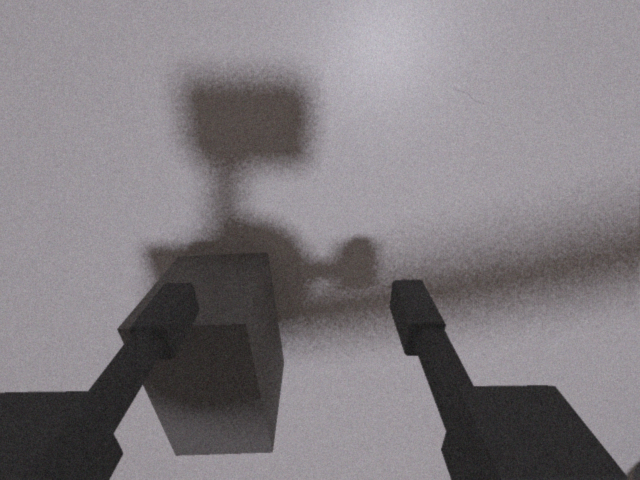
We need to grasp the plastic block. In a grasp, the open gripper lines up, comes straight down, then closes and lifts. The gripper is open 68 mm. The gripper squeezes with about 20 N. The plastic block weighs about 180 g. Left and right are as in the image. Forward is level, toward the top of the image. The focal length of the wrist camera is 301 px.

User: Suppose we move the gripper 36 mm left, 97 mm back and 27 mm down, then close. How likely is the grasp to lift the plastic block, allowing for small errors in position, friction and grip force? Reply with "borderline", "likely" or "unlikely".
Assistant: unlikely

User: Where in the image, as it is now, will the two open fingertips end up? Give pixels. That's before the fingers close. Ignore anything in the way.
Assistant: (181, 404) and (299, 403)

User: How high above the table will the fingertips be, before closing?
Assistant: 23 mm

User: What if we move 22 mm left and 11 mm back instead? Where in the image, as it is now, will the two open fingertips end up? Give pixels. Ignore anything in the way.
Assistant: (143, 321) and (328, 319)

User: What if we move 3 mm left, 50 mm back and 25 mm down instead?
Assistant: (227, 346) and (363, 344)
